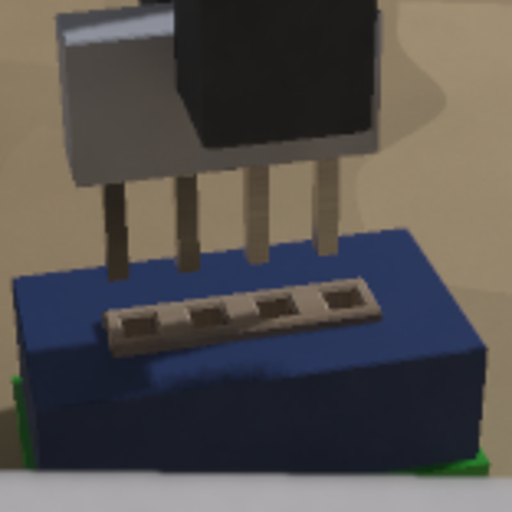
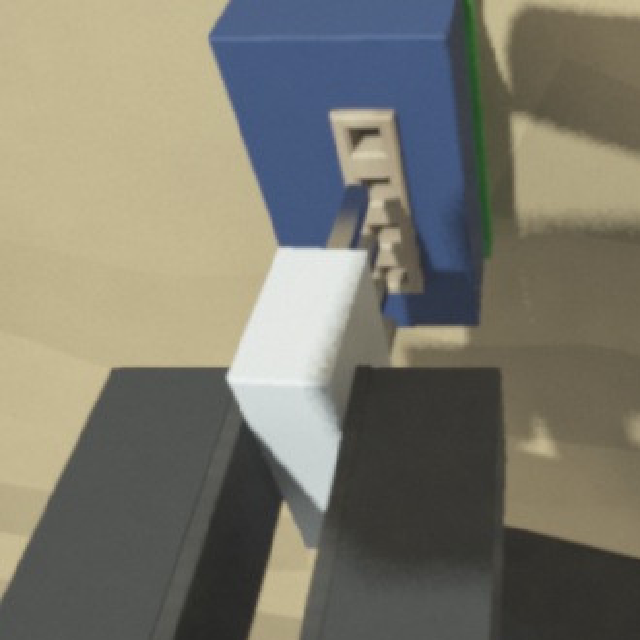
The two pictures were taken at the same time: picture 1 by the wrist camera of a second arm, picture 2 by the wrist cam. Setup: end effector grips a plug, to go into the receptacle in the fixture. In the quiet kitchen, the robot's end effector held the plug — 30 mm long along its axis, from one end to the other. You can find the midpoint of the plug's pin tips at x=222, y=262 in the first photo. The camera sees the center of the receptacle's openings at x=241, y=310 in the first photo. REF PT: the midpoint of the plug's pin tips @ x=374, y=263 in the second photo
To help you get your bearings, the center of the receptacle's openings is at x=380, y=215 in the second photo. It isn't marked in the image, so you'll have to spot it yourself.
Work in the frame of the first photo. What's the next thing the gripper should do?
Tilt the plug's back end 3° toward the viewer, pivoting on its leading end. Shift the plug 2.1 mm to the right. Then slide it straight in.
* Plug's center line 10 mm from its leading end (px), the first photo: x=220, y=184
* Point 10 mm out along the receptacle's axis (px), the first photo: x=241, y=236
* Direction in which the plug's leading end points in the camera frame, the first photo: [0.05, 0.90, 0.44]
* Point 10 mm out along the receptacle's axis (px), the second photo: x=368, y=270
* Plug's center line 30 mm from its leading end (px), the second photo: x=315, y=477
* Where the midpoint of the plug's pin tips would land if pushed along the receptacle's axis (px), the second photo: x=382, y=226
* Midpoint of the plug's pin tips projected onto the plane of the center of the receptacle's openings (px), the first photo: x=223, y=312
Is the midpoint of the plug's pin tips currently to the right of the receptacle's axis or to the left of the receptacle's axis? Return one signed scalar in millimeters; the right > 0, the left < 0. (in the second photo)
0.5
